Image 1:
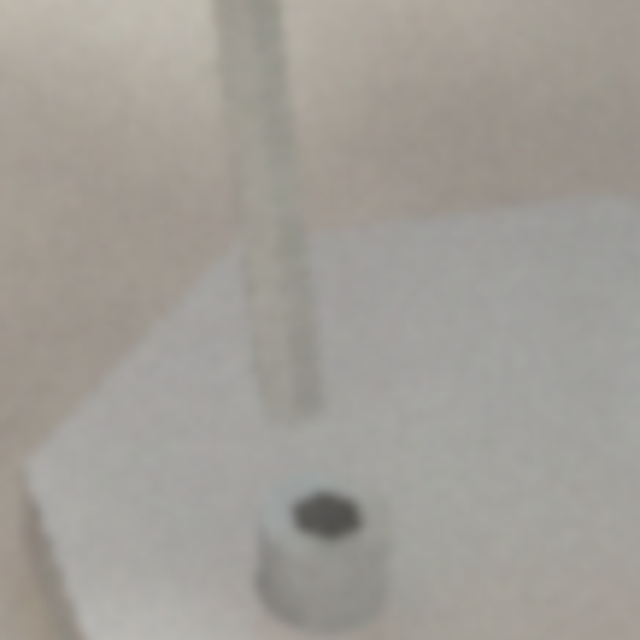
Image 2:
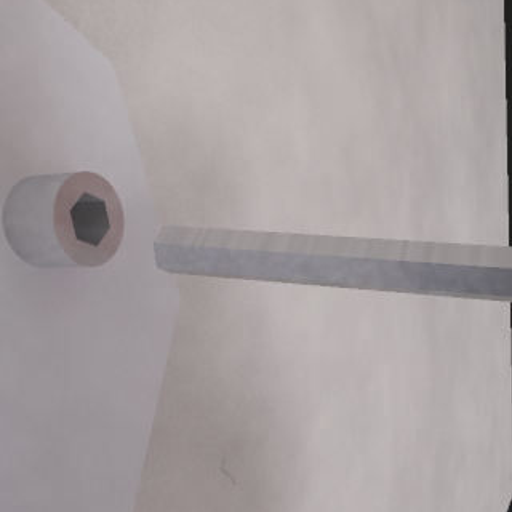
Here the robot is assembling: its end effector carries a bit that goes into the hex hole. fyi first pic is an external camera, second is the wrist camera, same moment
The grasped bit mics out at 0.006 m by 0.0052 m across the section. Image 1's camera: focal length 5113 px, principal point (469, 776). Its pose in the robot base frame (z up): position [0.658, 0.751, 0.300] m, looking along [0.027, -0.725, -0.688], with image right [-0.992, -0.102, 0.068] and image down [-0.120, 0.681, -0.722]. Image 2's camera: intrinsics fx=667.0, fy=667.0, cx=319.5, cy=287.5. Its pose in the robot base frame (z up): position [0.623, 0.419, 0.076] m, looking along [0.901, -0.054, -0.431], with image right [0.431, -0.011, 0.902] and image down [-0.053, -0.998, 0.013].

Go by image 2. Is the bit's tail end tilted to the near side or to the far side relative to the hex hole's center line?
Far side

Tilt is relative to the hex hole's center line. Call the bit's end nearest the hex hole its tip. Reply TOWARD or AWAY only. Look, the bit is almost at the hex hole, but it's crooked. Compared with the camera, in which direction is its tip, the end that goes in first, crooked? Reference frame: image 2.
TOWARD

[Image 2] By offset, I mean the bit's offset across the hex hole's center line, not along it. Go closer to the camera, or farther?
Closer.

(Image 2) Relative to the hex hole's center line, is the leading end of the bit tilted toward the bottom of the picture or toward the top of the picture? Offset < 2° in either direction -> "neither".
Up

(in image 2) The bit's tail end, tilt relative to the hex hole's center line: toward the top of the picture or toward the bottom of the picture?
Down

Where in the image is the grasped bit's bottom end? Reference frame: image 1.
(293, 409)

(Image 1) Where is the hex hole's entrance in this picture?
(327, 515)

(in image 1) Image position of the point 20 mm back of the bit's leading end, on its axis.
(269, 205)

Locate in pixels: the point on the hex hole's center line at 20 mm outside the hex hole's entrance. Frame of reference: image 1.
(339, 329)

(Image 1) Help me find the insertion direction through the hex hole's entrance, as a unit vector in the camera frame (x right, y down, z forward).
[-0.07, 0.72, 0.69]

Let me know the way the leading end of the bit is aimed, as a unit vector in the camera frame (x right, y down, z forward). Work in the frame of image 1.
[0.07, 0.78, 0.62]

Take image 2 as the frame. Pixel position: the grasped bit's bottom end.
(164, 249)

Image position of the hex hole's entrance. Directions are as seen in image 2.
(90, 219)

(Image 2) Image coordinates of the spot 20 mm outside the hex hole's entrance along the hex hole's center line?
(231, 213)

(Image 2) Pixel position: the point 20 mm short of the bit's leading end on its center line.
(323, 261)

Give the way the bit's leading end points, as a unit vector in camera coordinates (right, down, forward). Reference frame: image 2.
[-0.96, -0.08, 0.28]

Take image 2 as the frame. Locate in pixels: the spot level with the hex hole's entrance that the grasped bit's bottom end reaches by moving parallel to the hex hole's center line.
(113, 250)

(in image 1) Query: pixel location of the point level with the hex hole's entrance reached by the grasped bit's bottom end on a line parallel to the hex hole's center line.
(289, 482)

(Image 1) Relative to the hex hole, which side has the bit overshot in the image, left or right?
Left

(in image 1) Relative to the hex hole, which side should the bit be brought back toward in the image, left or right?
Right
